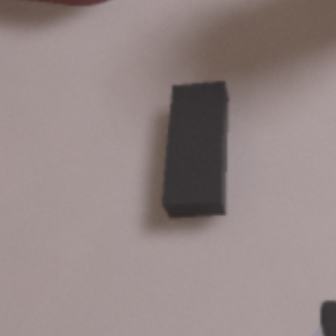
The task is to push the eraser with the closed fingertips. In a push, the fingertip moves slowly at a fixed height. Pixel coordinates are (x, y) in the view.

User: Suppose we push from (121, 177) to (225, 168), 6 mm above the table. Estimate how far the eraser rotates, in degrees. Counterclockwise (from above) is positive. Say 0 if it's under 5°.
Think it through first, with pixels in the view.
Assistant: In the view, it goes mostly right.
The center of mass is at (197, 146).
The push's line passes below the center of mass.
Pushing right, below the center of mass, turns it counterclockwise.
Answer: 53
